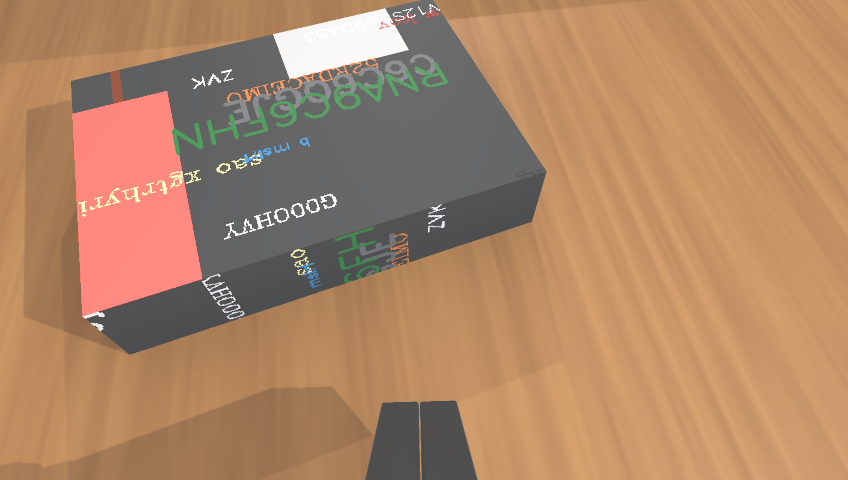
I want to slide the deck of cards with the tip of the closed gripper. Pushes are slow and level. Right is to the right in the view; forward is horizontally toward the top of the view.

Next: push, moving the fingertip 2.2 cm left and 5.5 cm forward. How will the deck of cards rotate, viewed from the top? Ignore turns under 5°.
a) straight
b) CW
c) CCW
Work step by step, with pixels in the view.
The push goes from [420, 461] to [323, 205].
In the view, it goes mostly up.
The center of mass is at [301, 151].
The push's line passes through the center of mass.
Pushing up, through the center of mass, slides it with almost no turn.
Answer: a
